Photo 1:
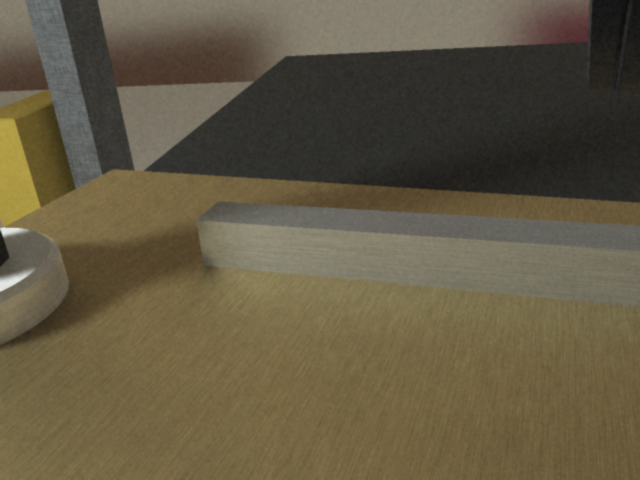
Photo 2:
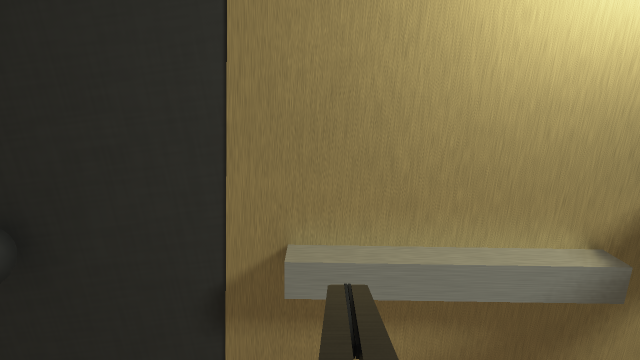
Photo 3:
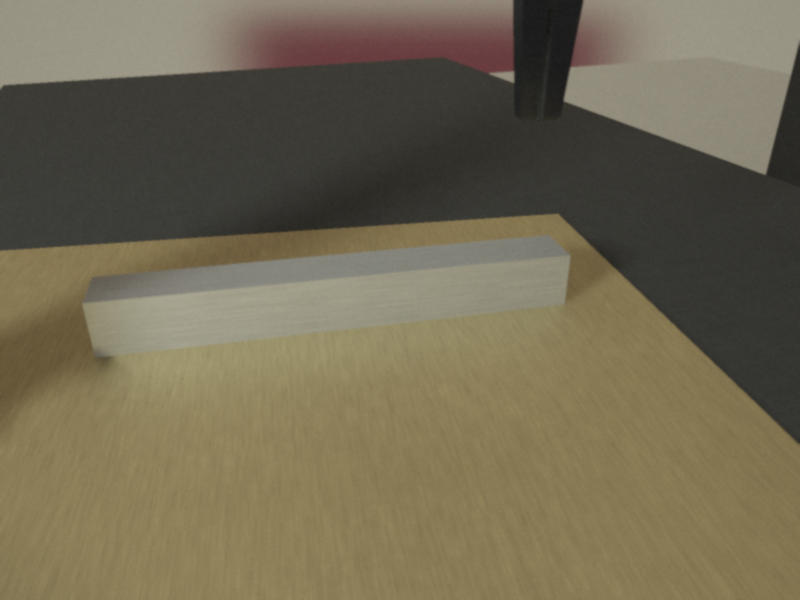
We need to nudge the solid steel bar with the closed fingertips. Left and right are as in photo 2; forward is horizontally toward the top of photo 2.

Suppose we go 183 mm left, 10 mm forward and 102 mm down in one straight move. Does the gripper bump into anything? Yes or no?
Yes
